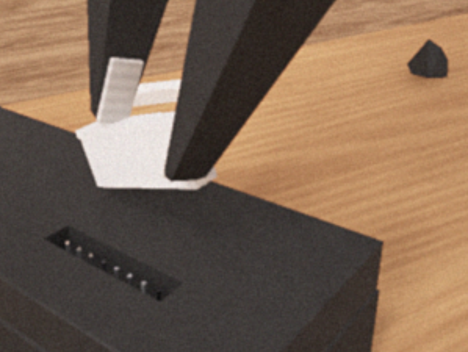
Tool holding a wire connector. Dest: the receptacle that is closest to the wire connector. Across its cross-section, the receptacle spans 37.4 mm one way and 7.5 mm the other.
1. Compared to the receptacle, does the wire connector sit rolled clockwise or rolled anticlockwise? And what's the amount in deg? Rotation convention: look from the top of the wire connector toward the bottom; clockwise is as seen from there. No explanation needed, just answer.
3° clockwise
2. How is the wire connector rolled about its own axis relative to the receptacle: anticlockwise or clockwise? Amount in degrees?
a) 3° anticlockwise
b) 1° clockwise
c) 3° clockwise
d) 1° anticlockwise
c
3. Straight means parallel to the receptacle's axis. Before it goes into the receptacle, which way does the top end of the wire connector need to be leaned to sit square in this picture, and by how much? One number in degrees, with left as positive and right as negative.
-14°
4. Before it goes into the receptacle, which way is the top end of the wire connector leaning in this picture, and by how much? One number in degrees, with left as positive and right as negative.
14°
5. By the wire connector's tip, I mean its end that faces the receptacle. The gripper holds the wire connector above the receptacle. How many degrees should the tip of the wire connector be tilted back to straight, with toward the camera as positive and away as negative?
-13°
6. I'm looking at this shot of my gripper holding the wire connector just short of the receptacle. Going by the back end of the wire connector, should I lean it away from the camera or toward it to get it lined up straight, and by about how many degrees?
Toward the camera, 13°
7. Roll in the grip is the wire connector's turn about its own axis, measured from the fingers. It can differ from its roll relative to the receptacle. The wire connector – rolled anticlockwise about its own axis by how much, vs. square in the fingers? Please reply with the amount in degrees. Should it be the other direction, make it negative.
+14
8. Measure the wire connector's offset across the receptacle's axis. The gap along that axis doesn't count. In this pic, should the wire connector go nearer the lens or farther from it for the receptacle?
Nearer
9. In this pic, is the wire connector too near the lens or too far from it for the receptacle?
Too far
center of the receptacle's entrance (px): (109, 259)
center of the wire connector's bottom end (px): (153, 182)
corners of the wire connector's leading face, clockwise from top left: (98, 187), (117, 177), (217, 177), (197, 189)
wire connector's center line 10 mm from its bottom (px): (140, 143)
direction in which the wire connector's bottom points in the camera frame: [0.30, 0.92, 0.25]
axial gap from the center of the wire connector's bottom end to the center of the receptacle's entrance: 11.0 mm
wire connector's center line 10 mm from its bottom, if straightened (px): (150, 144)
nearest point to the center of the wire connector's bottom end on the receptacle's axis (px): (104, 217)
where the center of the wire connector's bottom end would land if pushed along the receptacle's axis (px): (156, 221)
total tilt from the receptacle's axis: 19°
